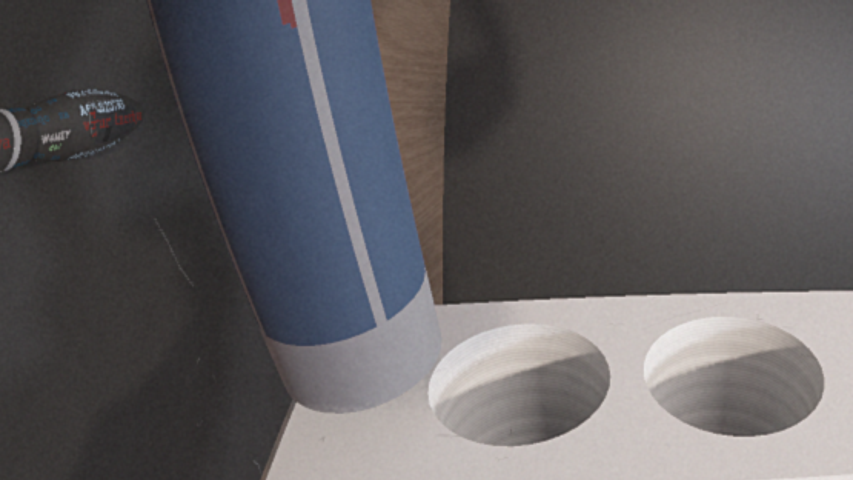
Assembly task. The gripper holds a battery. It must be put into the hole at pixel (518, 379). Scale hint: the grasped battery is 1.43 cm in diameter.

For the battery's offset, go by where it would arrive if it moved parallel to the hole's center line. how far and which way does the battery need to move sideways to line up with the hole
12.6 mm right
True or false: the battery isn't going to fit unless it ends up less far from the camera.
True
